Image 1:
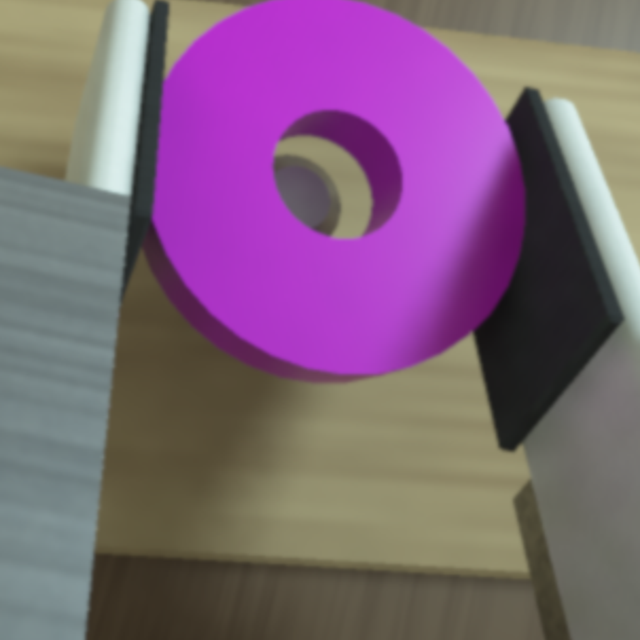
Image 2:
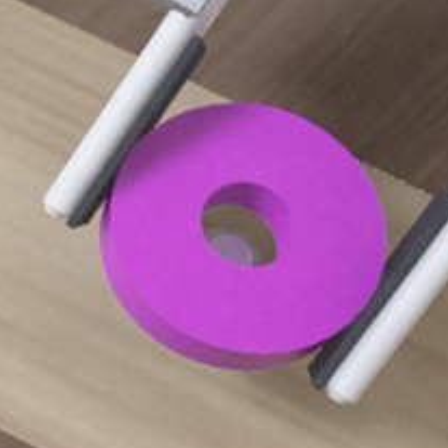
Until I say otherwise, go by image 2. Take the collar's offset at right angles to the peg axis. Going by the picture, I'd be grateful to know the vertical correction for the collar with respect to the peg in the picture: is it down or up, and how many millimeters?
Down, 0.7 mm
